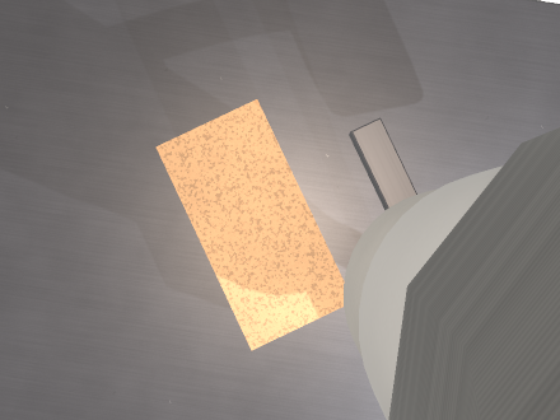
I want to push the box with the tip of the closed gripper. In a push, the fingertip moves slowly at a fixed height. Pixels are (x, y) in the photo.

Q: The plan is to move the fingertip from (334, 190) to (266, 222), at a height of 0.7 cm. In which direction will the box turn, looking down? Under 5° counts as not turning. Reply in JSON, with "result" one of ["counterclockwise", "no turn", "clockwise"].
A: {"result": "no turn"}

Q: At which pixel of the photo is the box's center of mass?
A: (259, 224)
